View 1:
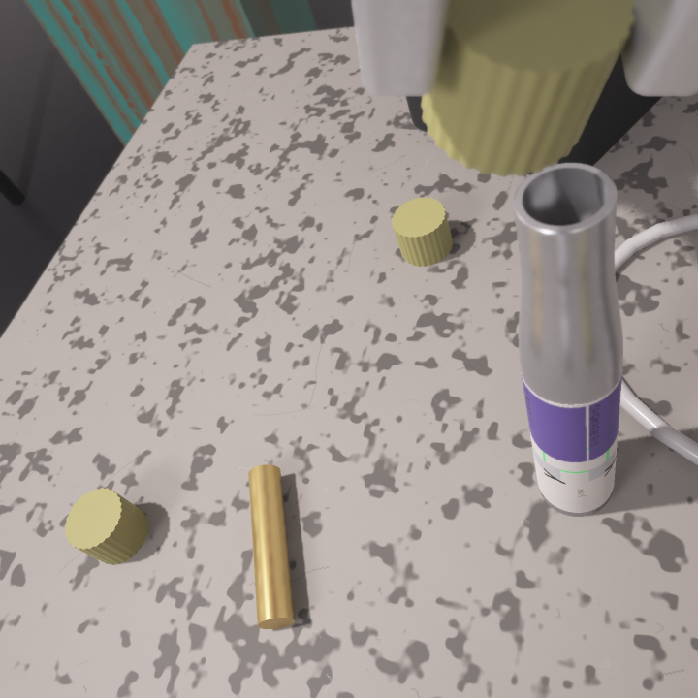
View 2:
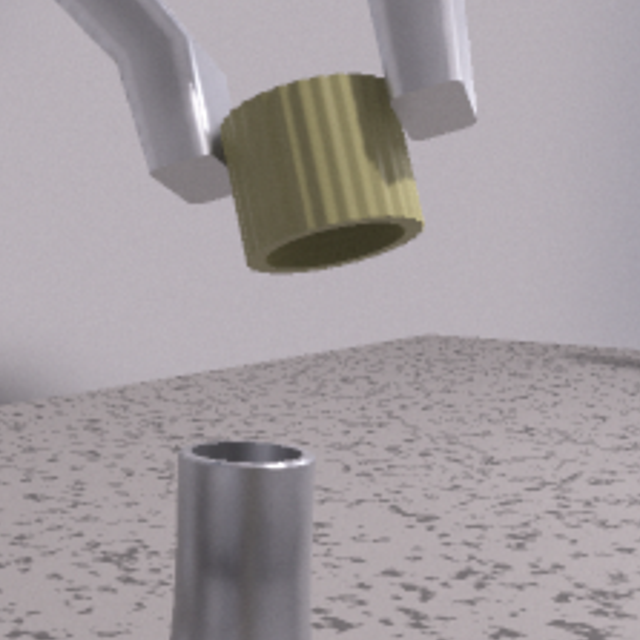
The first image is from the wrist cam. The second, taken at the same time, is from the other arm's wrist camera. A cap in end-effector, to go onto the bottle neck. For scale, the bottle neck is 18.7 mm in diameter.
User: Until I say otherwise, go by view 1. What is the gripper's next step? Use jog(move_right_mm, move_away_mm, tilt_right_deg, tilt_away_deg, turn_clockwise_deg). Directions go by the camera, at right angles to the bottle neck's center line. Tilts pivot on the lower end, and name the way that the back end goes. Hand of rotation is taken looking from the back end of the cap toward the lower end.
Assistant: jog(8.8, 8.7, -17, 12, 0)
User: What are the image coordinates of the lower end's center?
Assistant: (501, 110)
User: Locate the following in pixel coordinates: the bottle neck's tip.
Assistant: (563, 195)
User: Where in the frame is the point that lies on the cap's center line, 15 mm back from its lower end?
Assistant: (526, 29)
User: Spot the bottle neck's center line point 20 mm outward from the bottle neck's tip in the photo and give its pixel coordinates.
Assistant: (560, 106)
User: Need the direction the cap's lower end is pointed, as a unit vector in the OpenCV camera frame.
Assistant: [0.00, 0.38, 0.93]
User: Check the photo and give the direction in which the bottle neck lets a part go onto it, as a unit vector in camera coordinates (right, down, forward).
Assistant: [0.28, 0.55, 0.78]
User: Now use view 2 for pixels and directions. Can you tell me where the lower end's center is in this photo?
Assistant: (334, 246)
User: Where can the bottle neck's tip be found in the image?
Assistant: (246, 452)
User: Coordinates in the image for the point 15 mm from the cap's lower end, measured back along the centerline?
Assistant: (313, 143)
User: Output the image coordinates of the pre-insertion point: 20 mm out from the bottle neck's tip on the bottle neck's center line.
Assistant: (251, 305)
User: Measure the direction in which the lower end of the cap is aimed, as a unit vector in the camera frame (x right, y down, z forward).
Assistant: [0.17, 0.97, -0.17]
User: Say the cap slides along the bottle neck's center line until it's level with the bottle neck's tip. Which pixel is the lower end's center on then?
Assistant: (327, 447)
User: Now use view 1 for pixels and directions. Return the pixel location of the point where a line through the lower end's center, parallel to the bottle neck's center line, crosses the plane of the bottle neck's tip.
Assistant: (517, 235)
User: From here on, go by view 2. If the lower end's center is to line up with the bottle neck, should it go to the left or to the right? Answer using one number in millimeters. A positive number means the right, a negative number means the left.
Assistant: -11.0
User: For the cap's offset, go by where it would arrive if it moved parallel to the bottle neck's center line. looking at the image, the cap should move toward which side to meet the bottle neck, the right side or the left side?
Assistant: the left side
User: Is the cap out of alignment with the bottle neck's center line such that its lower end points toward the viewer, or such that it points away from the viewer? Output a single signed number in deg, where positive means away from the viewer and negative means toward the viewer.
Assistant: -16.2
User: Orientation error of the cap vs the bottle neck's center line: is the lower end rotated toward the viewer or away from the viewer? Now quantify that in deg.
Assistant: toward, 16.2°
